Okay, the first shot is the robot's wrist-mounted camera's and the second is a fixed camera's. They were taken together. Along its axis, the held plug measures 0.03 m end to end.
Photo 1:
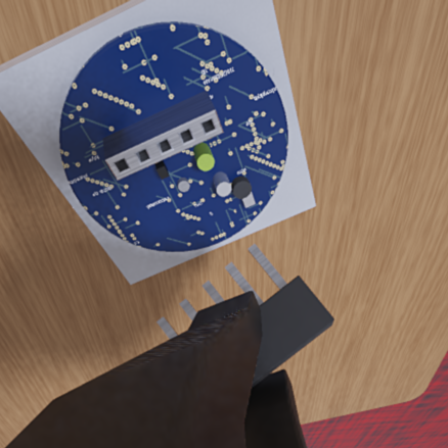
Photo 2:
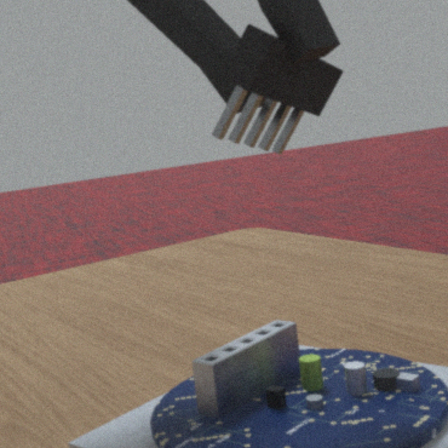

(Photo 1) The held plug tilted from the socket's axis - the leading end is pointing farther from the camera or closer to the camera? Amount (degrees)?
28 degrees closer
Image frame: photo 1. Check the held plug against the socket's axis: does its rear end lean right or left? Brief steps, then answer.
Leading end at (206, 284)
30 mm back along its center line: (272, 369)
If it were straight, that would be at (229, 367)
The difference has a component of 43.8 px right
At about 3.95 px/mm, that's 43.8 / 3.95 = 11.1 mm
Its rear end leans asin(11.1 / 30) = 22° that way, so its leading end points left
Answer: Right
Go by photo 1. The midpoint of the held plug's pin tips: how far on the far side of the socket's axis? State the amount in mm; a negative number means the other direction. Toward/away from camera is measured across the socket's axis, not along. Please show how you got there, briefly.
Photo 1: leading end at (206, 284), socket at (164, 146)
Photo 2: leading end at (248, 145), socket at (246, 340)
Let g be the gap along the axis, d the offset away from photo 1's camera, and s the offset to the right in photo 1
s ≈ 1.0 mm
In photo 1 it looks 35.1 mm out along the axis: 0.44 g + 0.9 d - 0.01 s = 35.1
In photo 2 it looks 53.3 mm out along the axis: 0.95 g - 0.24 d + 0.19 s = 53.3
Solving: g = 58.5 mm, d = 10.4 mm
Answer: 10.4
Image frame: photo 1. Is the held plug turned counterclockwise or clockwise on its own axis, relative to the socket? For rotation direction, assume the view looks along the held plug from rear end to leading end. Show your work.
Across its leading end, its midline runs from (157, 322) to (255, 244)
Matched to the socket, that would run from (156, 321) to (255, 246)
So it's rolled about 4° counterclockwise
Answer: Counterclockwise
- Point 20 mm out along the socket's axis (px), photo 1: (173, 178)
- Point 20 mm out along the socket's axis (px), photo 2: (238, 274)
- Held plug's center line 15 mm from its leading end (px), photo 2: (273, 97)
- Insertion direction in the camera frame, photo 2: [0.12, 0.99, 0.10]
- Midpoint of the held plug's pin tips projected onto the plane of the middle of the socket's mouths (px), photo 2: (272, 345)
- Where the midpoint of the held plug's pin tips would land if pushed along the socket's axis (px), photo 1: (175, 174)
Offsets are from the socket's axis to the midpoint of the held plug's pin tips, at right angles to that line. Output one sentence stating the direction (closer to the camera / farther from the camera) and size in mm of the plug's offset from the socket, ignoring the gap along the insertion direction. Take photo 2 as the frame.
The plug is 7.4 mm closer to the camera.
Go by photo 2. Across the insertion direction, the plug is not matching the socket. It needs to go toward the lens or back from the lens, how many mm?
Back from the lens, 7.4 mm.
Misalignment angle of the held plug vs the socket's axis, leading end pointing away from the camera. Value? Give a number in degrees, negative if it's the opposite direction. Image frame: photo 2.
7
